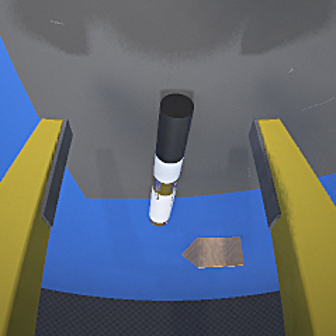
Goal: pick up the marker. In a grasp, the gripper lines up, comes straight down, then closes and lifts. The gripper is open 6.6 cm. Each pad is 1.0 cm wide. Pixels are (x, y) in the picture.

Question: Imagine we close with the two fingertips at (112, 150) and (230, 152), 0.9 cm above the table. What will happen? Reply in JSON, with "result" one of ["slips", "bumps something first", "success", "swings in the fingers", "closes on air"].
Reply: {"result": "success"}
